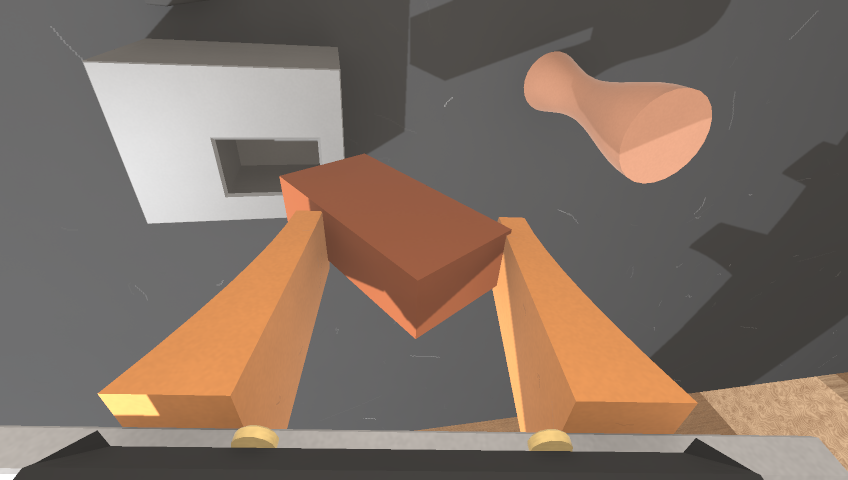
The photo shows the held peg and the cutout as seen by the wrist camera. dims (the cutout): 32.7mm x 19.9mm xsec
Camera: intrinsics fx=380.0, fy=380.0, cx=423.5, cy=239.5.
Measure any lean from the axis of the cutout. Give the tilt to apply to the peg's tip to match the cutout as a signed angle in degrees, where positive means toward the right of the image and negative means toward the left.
+29°

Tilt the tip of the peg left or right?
Right

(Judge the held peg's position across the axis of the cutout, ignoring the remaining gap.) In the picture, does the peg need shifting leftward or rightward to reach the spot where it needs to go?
It needs shifting leftward.

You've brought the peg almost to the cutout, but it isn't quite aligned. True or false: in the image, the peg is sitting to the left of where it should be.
False

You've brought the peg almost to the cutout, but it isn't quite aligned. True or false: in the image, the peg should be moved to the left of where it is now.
True

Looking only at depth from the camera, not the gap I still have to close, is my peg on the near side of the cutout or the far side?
It's on the near side.

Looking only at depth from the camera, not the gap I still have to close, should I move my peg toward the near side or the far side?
Toward the far side.

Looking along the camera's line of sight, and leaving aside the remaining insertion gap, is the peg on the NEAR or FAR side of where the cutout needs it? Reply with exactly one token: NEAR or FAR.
NEAR
